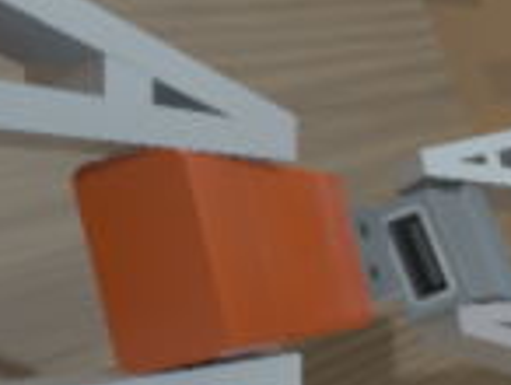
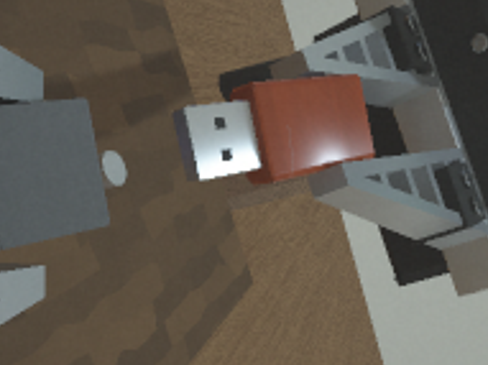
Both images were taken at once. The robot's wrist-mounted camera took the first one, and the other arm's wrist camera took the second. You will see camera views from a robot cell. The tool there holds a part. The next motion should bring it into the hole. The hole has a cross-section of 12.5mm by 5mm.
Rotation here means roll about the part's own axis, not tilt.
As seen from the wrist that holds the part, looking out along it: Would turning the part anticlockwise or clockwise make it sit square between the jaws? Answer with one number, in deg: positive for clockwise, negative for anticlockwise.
+12.2

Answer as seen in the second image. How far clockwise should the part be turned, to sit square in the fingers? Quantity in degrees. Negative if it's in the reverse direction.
-12.2

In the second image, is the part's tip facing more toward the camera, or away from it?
toward

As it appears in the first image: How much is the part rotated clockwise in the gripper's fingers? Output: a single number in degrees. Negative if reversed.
-12.2

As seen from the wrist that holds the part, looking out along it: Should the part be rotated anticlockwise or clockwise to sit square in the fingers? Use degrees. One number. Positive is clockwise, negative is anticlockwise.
+12.2
